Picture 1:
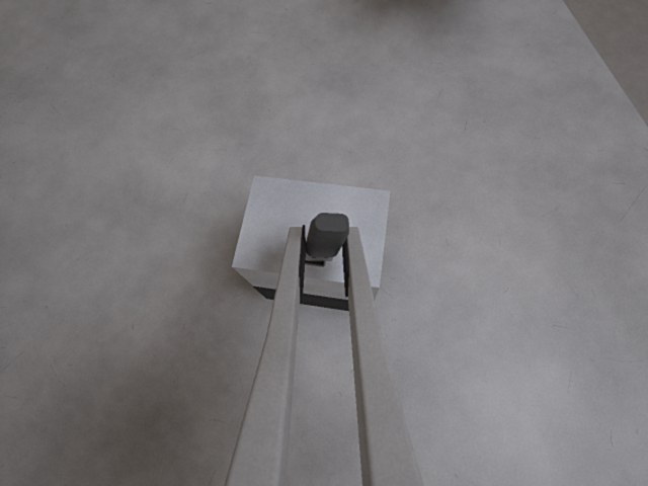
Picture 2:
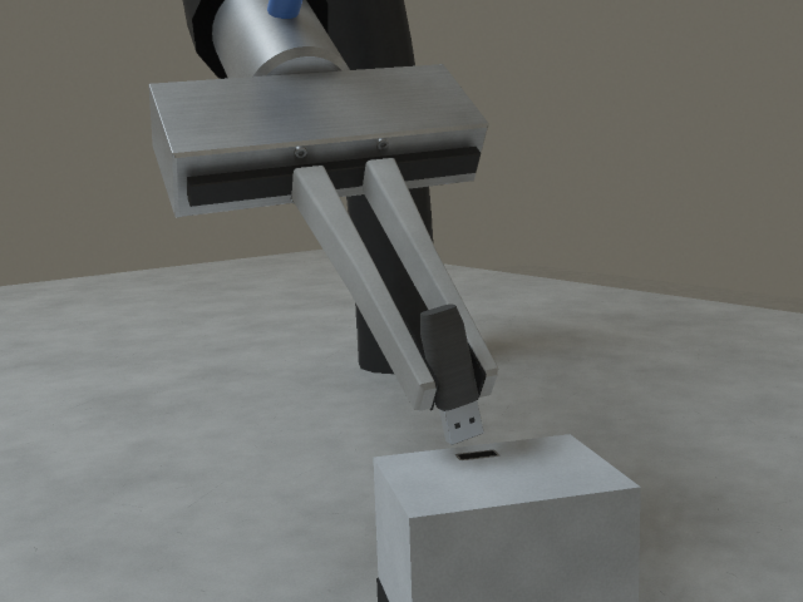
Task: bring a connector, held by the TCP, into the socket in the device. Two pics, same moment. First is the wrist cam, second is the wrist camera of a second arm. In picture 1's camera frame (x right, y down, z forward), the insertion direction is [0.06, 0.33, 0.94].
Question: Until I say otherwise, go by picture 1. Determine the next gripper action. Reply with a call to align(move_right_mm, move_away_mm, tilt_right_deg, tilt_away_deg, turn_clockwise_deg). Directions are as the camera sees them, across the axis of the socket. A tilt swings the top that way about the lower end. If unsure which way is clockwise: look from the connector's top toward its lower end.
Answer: align(-3.6, 1.8, -9, 4, 9)
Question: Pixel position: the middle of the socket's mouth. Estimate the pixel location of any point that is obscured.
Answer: (311, 258)
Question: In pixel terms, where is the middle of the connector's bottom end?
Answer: (318, 256)
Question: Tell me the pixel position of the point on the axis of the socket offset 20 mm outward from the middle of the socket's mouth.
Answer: (306, 245)
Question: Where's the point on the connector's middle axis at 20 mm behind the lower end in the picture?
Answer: (324, 242)
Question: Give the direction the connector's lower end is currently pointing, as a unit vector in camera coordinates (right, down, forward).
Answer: [-0.12, 0.30, 0.95]
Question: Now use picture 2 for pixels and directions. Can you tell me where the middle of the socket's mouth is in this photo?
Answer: (477, 455)
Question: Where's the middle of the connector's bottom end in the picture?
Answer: (465, 437)
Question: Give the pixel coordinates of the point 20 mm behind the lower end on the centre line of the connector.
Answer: (452, 379)
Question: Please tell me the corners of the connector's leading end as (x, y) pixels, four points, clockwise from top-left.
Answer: (445, 441), (478, 429), (484, 433), (451, 445)
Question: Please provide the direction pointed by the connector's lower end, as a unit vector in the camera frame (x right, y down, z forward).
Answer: [0.21, 0.95, 0.22]
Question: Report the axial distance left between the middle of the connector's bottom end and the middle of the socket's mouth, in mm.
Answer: 6.4 mm
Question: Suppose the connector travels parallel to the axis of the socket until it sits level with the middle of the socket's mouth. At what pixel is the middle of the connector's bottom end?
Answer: (465, 456)
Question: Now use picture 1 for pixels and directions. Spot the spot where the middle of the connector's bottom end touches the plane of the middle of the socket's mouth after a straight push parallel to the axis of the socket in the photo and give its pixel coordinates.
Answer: (319, 260)
